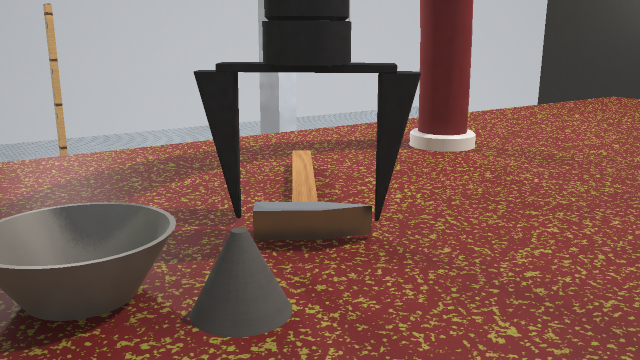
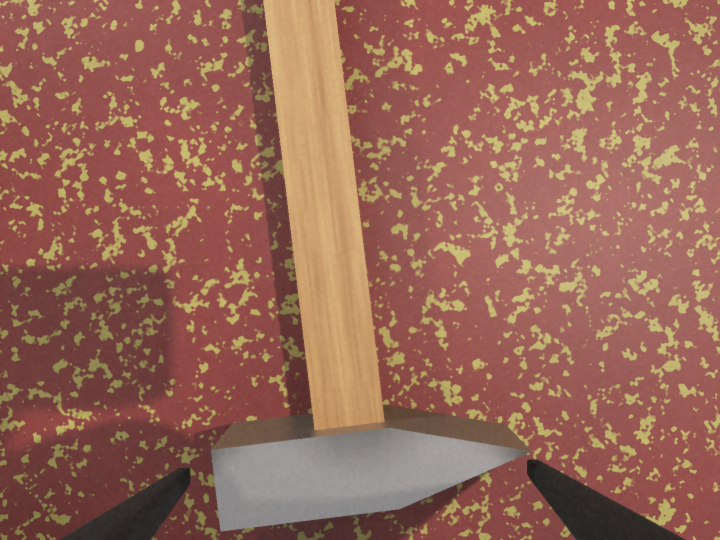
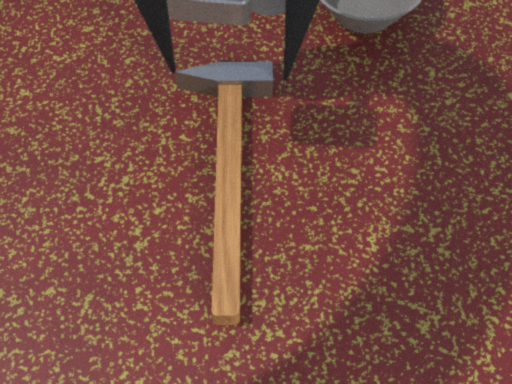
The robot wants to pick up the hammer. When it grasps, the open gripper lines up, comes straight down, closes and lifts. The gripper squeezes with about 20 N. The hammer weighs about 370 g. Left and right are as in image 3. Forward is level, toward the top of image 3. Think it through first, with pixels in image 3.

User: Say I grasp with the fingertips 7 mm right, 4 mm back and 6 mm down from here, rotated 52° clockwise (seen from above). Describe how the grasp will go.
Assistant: Open fingertips: (209, 49) and (266, 118)
Their height above the table: 8 mm
Way in: clear.
The fingers overlap it by 15 mm from their tips.
Width at the pads: 30 mm
Once gripped, the pads press on it about 30° from head-on.
Weight: about 370 g
Center of mass: (233, 94), 17 mm horizontally from the middle of where it's gripped
The pads can hold that.
Answer: It's held firmly, and lifts cleanly.
